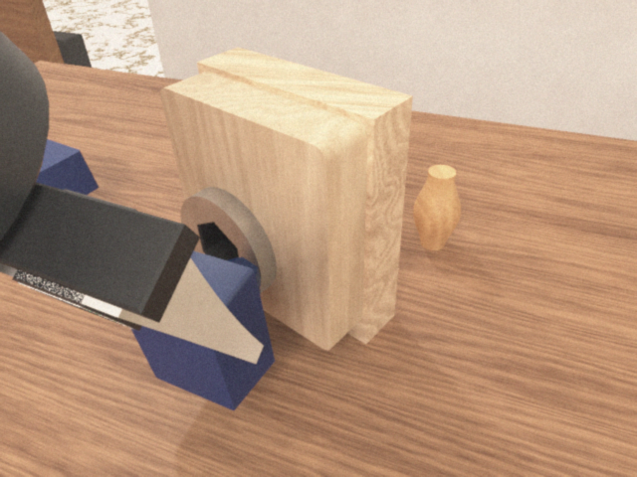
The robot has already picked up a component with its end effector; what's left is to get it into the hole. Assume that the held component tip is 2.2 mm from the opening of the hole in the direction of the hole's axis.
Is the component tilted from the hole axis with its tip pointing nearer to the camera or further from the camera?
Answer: further
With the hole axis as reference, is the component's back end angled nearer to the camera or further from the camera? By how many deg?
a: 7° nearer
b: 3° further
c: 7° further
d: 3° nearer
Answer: a
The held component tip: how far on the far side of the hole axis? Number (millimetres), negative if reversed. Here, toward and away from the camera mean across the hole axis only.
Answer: -14.8
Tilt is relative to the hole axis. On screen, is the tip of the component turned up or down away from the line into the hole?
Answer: up
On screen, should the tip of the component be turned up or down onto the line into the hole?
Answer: down
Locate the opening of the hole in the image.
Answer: (219, 249)
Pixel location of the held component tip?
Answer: (245, 269)
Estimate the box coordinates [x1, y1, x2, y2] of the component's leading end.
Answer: [231, 257, 260, 281]
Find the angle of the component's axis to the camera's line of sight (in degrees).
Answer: 57
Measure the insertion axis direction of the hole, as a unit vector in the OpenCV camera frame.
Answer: [0.65, -0.49, 0.58]
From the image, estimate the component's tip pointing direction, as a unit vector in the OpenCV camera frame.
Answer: [0.43, -0.63, 0.65]
